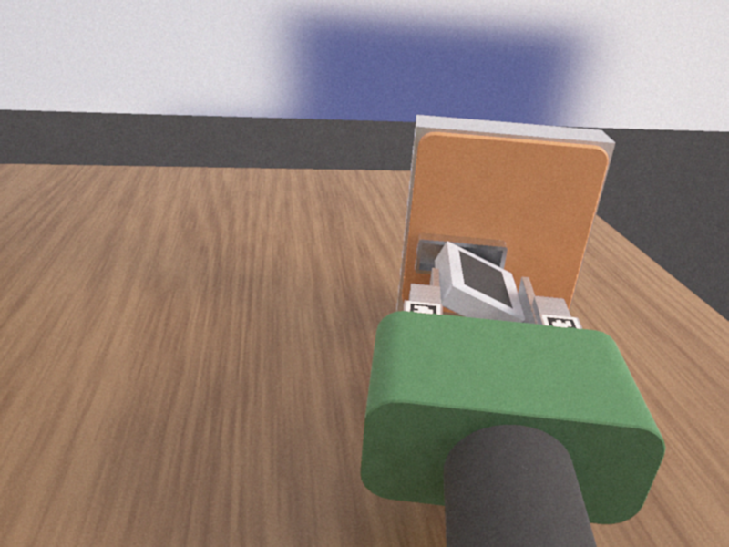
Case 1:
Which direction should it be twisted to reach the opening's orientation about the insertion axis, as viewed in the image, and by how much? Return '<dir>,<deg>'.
counterclockwise,23
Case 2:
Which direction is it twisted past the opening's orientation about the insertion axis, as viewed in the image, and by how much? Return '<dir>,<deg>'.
clockwise,23
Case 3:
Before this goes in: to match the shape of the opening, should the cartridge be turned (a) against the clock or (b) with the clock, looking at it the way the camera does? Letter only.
a
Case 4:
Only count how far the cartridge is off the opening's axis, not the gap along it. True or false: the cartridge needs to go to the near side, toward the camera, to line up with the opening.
True
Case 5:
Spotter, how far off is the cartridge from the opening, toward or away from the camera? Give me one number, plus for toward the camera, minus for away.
-4.8 mm
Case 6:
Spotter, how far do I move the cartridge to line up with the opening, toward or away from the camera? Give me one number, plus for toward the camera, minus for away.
+4.8 mm
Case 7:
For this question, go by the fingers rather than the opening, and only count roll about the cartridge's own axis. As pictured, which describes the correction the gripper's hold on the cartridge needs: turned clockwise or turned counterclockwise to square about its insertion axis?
It needs to be turned counterclockwise.
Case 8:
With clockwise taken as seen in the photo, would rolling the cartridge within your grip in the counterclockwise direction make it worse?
No
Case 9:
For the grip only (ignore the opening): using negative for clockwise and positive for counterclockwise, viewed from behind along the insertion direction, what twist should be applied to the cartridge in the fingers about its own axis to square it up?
23°
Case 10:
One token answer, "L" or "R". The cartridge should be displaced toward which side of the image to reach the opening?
L
